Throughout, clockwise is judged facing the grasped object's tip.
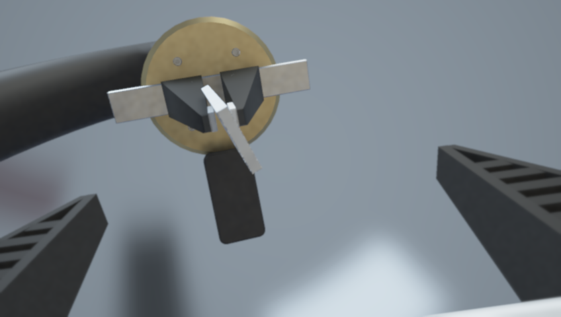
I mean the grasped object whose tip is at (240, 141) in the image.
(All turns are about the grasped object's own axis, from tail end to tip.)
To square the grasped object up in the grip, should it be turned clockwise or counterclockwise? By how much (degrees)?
Clockwise, 19°
